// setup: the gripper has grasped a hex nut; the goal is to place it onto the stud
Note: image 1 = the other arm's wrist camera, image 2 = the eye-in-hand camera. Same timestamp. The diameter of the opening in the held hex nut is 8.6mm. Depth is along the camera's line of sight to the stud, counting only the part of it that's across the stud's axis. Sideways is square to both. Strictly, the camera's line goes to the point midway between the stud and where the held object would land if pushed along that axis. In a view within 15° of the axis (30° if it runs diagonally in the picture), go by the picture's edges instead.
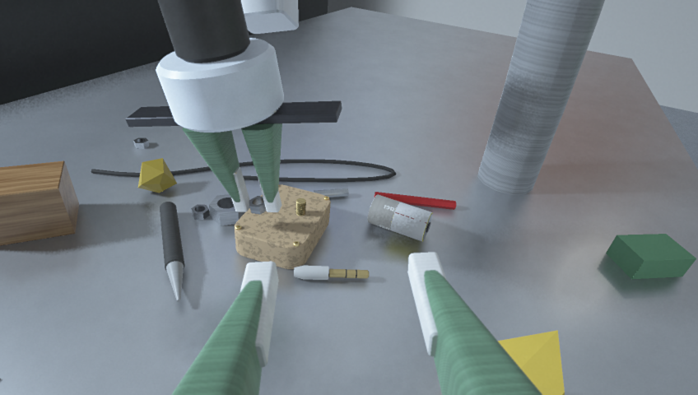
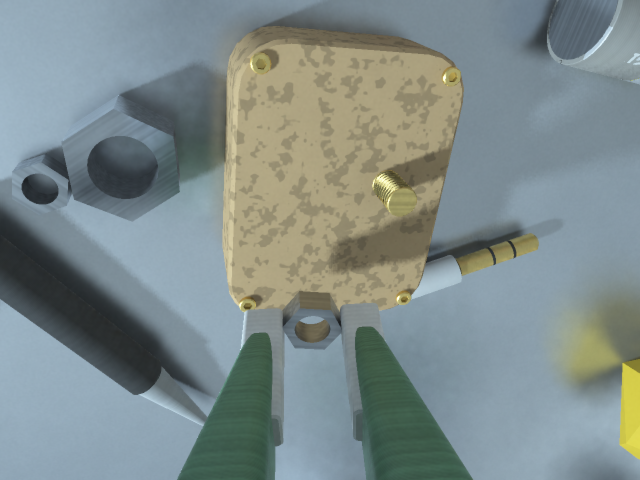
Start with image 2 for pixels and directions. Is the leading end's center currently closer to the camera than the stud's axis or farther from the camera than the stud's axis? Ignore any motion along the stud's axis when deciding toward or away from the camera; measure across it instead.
farther

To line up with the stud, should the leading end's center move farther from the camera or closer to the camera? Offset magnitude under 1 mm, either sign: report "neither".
closer
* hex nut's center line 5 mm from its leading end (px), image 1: (258, 203)
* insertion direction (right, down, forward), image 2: [-0.23, -0.48, 0.85]
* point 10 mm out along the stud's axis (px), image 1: (301, 189)
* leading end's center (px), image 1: (260, 208)

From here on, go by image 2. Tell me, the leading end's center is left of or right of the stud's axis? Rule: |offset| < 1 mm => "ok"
left
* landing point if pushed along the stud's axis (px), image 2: (308, 301)

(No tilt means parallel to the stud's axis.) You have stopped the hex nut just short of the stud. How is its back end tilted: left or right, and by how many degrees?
Left, 11°

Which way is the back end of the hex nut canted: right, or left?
It's canted left.
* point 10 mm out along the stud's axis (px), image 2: (418, 220)
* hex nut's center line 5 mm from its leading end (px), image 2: (312, 324)
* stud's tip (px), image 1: (301, 200)
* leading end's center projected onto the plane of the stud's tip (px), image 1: (260, 213)
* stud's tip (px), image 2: (402, 202)
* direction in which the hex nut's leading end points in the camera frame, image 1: [0.09, 0.80, 0.60]
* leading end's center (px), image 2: (311, 311)

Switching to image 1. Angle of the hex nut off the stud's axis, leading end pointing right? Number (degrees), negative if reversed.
11

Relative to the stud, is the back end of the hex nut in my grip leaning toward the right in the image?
No

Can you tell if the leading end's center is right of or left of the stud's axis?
left

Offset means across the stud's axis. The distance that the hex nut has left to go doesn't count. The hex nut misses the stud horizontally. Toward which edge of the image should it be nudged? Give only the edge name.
right
